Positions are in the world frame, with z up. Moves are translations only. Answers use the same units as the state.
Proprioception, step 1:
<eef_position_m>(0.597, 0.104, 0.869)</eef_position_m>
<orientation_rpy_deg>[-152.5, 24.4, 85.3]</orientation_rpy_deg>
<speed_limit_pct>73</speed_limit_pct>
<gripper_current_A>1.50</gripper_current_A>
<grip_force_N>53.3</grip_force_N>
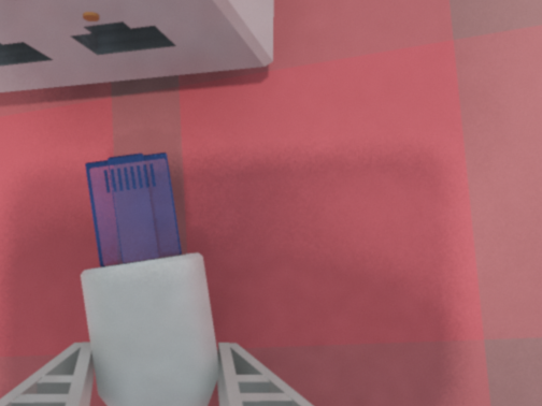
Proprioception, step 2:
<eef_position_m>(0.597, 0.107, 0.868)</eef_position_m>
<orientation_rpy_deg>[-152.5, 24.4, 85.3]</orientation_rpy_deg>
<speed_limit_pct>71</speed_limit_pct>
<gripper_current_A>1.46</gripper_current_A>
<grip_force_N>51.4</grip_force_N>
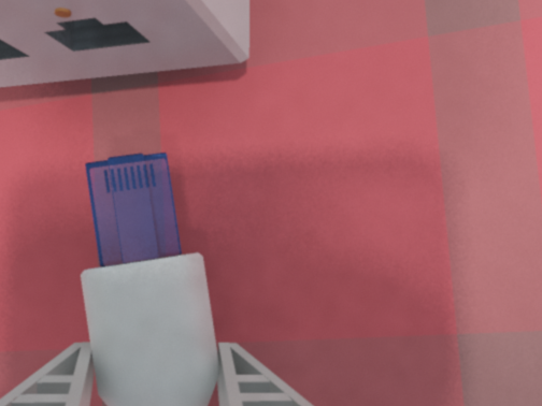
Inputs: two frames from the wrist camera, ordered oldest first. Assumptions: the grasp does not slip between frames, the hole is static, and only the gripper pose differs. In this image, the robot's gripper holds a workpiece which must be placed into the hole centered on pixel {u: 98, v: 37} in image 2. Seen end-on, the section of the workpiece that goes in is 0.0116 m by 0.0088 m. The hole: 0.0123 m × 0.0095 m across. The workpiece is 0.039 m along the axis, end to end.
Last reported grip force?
51.4 N
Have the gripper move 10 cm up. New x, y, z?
(0.597, 0.107, 0.968)
